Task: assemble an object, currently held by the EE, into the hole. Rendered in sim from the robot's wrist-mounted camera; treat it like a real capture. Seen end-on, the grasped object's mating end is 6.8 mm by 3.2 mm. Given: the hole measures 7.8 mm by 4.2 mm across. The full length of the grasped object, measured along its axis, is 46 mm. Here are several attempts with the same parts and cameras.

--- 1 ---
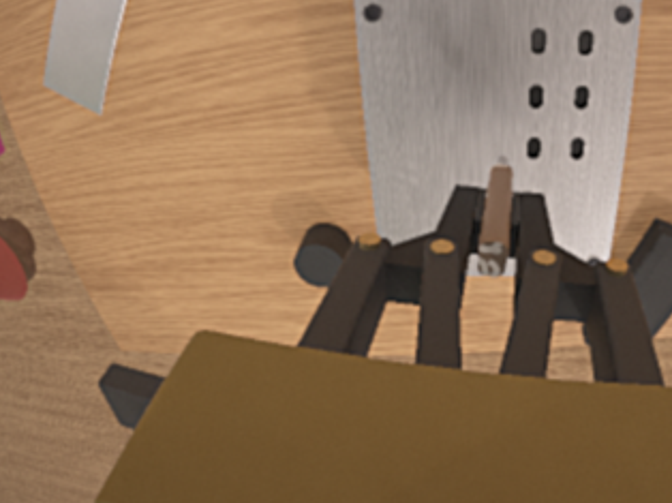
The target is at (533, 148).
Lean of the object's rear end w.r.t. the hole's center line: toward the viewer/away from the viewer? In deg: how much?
Toward, 2°
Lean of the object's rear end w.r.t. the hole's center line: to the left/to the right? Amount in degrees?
Left, 4°
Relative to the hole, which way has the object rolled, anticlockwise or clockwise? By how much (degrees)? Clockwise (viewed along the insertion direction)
Clockwise, 4°
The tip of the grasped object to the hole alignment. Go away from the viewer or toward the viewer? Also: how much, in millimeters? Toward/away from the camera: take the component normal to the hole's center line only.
Away, 6.2 mm
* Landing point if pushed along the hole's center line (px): (499, 135)

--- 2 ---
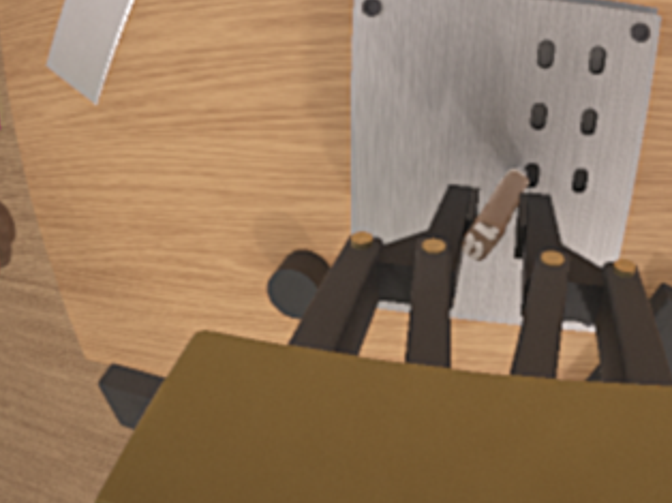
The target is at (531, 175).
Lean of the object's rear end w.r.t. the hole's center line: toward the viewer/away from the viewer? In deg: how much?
Toward, 2°
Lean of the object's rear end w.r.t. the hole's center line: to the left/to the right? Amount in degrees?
Left, 9°
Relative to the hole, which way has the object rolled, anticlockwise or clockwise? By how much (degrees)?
Clockwise, 30°
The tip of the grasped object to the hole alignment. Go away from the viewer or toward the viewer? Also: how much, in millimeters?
Away, 0.6 mm
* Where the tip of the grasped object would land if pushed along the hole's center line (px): (517, 173)

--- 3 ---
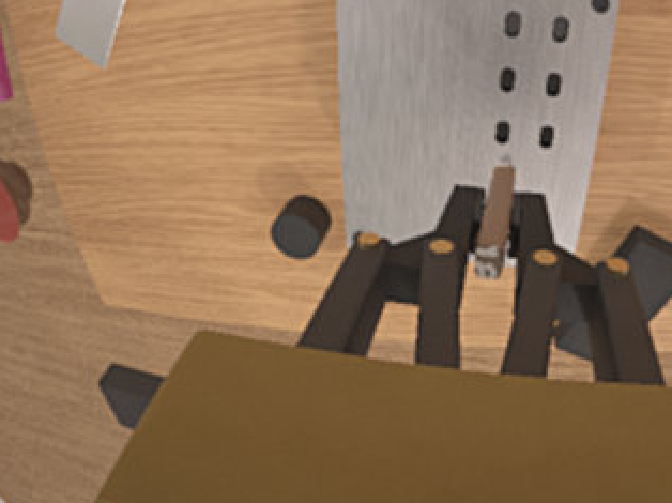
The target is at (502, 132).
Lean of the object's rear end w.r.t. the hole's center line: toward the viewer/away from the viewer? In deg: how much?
Away, 2°
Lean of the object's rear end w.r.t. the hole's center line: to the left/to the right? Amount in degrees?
Left, 2°
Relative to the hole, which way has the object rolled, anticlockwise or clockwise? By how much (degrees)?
0°
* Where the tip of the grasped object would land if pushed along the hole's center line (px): (509, 133)

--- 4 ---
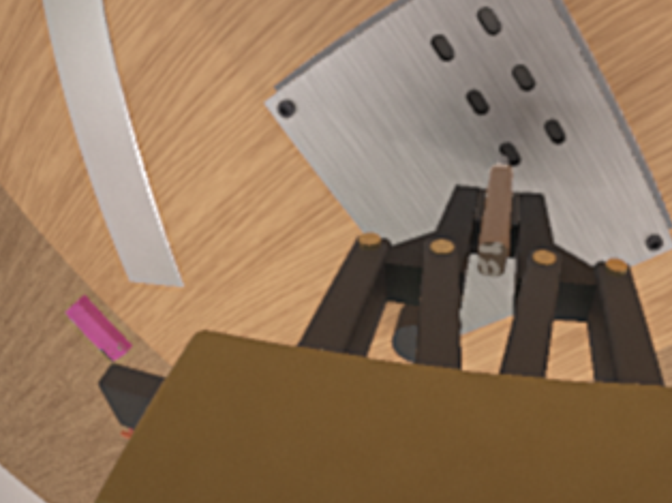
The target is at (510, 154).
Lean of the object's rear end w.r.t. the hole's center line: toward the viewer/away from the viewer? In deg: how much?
0°
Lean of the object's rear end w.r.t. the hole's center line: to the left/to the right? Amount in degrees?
0°
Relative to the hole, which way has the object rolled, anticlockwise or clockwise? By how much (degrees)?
Clockwise, 35°
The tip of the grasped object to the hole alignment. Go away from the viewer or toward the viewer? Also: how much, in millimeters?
Toward, 3.7 mm
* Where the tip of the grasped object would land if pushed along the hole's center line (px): (502, 165)

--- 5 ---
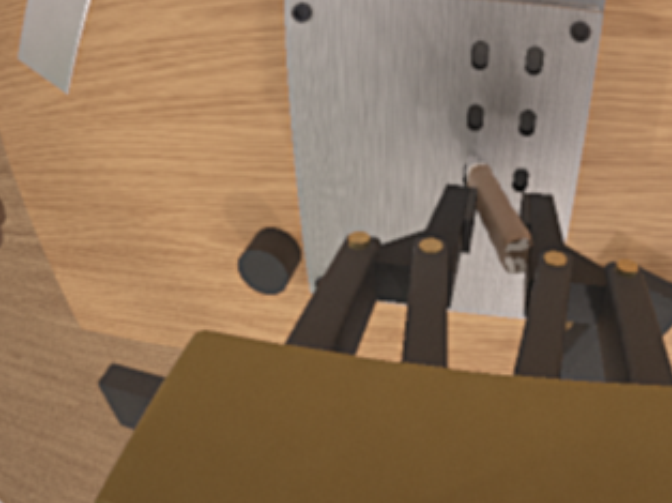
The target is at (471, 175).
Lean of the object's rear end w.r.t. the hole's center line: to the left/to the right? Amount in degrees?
Right, 18°
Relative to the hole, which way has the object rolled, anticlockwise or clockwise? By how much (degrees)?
0°
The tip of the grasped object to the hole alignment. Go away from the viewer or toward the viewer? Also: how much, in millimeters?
Away, 3.5 mm
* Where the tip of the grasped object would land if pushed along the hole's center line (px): (471, 164)

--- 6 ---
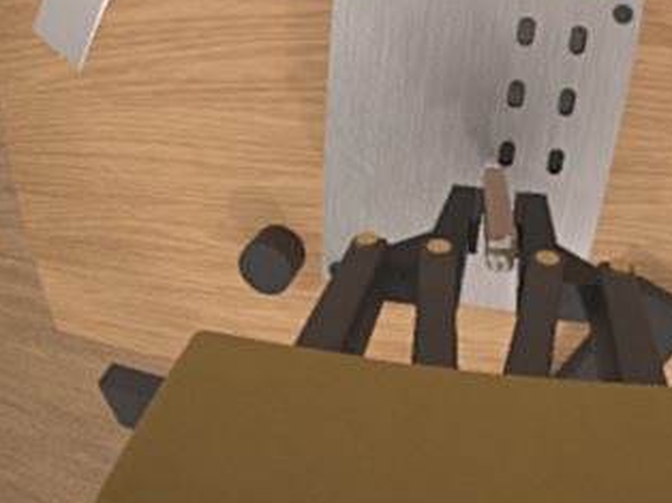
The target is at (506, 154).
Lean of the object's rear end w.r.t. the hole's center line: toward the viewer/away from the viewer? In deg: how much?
Away, 5°
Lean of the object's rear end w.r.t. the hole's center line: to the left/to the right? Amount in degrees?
Right, 6°
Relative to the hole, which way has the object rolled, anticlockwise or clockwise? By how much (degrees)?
Anticlockwise, 3°
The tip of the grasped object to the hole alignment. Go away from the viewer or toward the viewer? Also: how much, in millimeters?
Toward, 3.9 mm
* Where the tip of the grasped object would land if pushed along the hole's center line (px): (491, 165)
